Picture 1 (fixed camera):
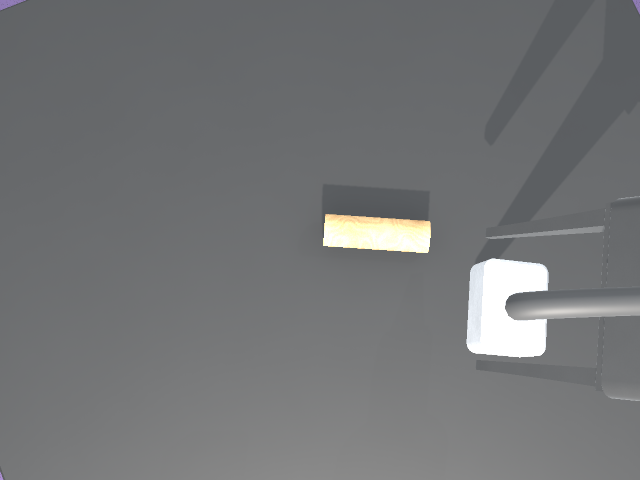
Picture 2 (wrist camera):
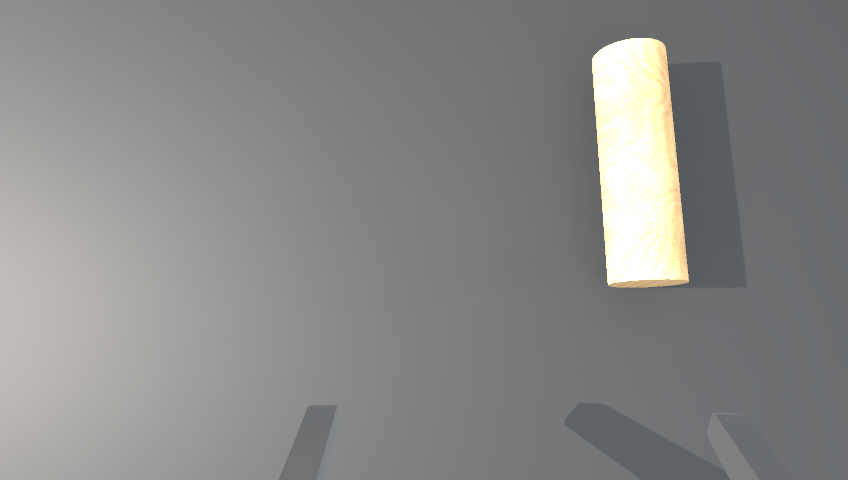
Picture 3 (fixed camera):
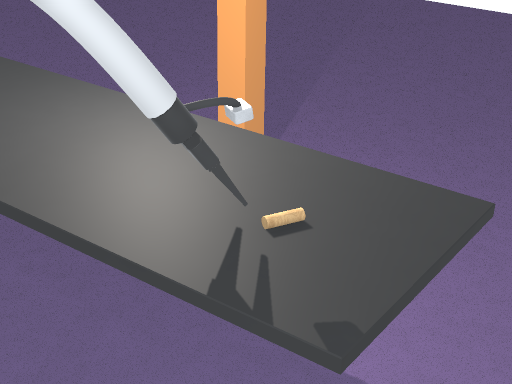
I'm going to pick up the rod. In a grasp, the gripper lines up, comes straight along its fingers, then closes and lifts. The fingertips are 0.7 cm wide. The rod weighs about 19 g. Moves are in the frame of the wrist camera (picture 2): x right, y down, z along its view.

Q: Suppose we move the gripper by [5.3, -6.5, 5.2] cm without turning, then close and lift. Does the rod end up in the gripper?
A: Yes

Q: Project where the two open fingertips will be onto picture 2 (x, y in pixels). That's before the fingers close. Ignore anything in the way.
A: [530, 159] and [794, 160]
